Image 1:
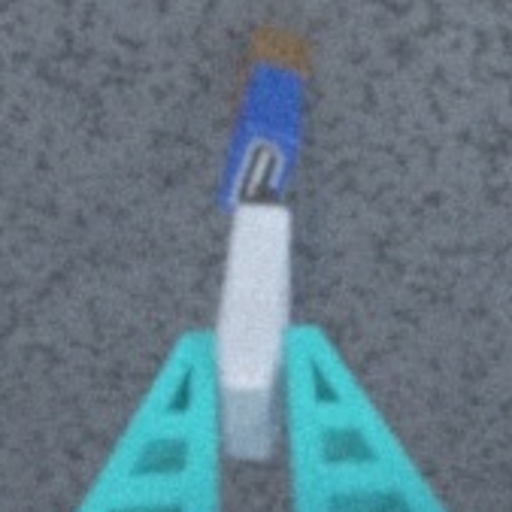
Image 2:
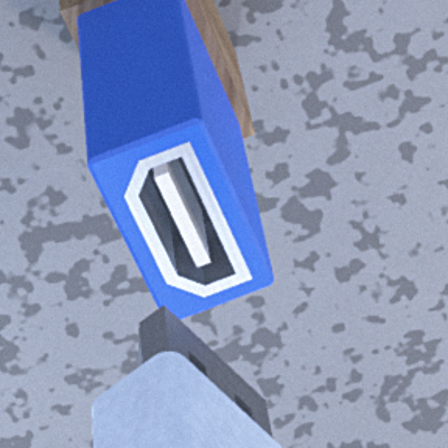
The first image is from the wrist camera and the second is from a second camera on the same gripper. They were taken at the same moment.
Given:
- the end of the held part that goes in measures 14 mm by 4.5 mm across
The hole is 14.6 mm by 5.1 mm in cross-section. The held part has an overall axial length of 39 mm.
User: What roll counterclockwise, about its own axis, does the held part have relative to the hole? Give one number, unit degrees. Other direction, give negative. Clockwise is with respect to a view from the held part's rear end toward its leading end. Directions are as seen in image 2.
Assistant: 18.0
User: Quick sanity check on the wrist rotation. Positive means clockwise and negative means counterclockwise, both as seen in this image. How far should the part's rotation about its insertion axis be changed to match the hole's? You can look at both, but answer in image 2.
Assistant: 18.0°
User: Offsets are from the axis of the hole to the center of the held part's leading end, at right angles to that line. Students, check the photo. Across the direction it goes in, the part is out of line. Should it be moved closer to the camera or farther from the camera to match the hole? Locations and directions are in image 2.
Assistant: Closer
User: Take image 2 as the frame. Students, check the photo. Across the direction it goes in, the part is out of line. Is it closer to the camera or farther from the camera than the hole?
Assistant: Farther
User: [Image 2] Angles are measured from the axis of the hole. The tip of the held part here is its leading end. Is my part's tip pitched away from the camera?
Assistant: Yes.
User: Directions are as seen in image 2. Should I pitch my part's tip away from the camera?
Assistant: No.
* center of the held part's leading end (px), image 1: (266, 214)
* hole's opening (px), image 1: (258, 176)
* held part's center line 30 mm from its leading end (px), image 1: (252, 360)
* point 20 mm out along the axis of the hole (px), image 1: (249, 247)
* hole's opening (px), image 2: (183, 226)
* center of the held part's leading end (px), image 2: (195, 366)
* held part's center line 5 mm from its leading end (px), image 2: (200, 406)
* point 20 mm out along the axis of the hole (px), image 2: (207, 377)
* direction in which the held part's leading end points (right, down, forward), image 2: [-0.13, -0.38, 0.91]
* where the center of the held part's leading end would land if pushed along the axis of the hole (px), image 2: (179, 259)
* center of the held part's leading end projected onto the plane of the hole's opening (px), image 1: (271, 165)
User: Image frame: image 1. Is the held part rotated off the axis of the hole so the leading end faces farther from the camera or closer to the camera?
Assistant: closer
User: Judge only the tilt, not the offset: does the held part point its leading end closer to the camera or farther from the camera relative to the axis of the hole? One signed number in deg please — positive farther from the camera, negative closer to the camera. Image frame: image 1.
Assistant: -1.6
